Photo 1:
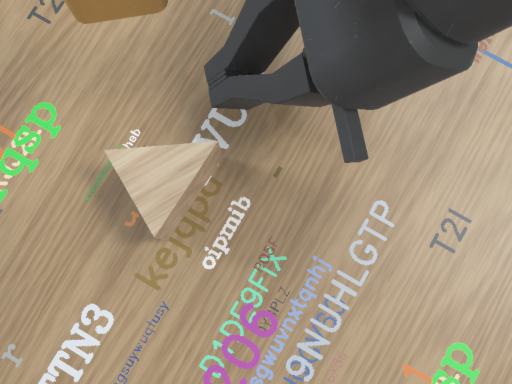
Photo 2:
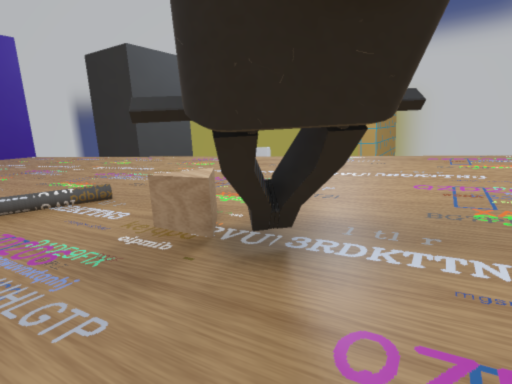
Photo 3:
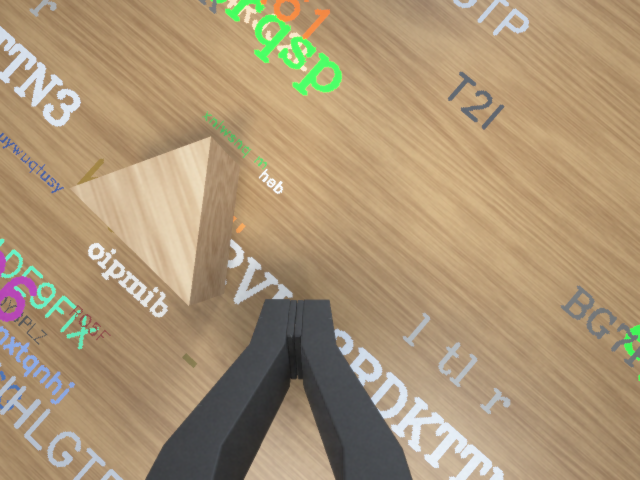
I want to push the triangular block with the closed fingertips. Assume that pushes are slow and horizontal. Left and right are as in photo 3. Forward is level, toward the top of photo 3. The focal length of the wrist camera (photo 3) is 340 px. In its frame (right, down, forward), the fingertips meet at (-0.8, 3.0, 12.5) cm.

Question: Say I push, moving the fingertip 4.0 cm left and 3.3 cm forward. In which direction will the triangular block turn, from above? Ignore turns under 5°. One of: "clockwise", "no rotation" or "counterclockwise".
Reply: clockwise

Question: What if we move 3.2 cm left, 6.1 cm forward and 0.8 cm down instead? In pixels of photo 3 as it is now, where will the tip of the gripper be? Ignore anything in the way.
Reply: (221, 163)
